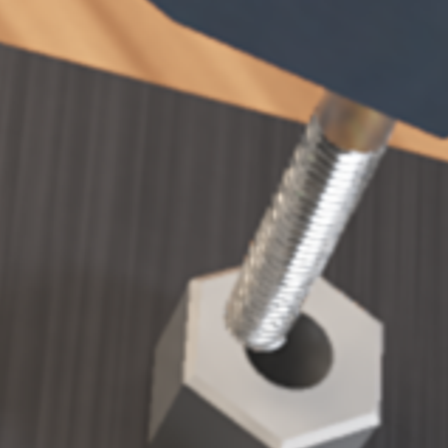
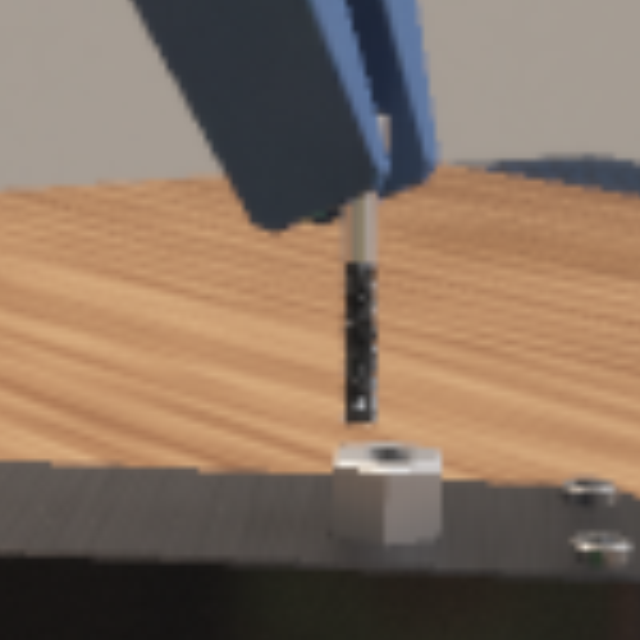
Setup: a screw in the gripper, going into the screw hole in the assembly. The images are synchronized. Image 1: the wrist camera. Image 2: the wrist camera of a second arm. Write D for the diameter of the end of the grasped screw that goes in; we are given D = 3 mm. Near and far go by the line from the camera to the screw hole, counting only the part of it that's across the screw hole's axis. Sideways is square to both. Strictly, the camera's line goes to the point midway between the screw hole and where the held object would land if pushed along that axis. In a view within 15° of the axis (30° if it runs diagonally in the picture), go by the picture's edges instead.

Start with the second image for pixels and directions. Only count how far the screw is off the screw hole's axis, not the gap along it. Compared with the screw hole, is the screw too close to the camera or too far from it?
Too close
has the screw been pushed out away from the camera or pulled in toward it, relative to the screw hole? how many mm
pulled in toward the camera, 0.9 mm
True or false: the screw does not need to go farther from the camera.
False
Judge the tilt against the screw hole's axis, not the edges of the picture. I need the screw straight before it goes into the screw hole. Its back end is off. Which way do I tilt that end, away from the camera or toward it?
Toward the camera.
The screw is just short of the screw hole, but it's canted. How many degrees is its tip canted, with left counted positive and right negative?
-2°
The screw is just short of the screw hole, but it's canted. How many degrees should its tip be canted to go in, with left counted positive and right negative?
+2°
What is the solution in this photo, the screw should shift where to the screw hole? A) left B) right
B
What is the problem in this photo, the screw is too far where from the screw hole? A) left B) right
A
